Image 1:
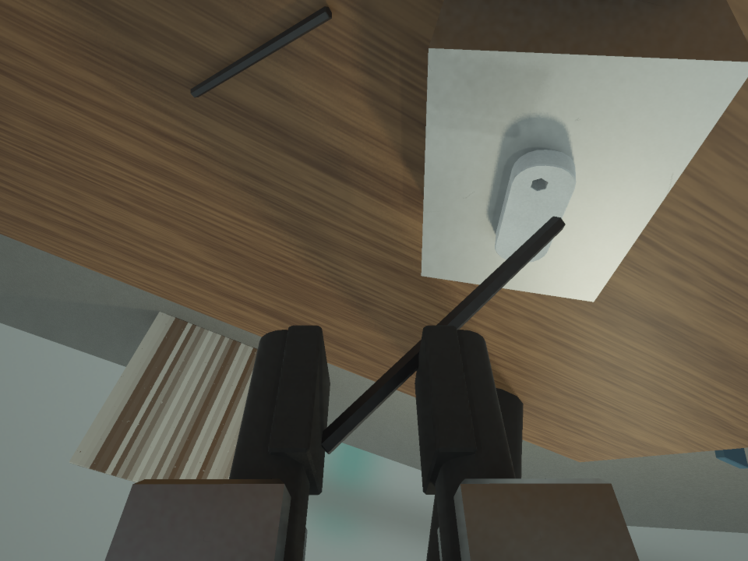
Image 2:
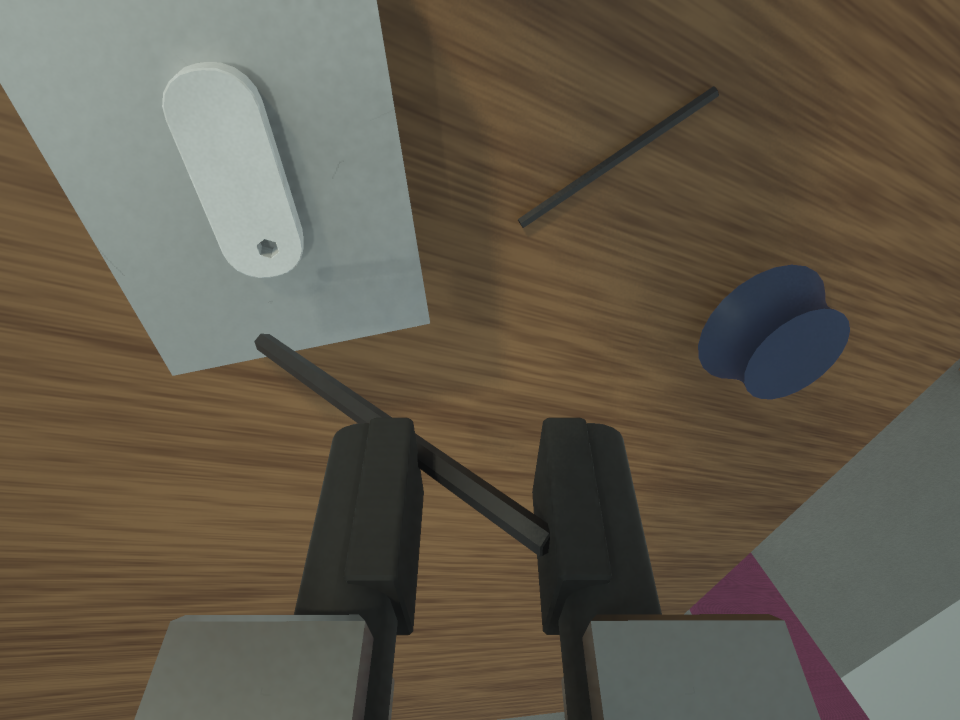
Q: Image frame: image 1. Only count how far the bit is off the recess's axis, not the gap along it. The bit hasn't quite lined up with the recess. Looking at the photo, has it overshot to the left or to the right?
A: It has overshot to the right.
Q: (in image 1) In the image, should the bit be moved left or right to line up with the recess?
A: Left
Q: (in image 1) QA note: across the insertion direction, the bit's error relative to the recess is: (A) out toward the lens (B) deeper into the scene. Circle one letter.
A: A
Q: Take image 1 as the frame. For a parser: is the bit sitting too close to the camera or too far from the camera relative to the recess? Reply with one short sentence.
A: It is too close to the camera.
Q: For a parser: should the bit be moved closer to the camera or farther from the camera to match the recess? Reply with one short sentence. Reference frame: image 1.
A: It should be moved farther from the camera.
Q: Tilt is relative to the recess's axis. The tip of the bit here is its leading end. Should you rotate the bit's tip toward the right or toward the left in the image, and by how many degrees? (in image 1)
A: Toward the left, 33°
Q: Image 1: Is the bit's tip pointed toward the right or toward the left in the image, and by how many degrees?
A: Toward the right, 33°
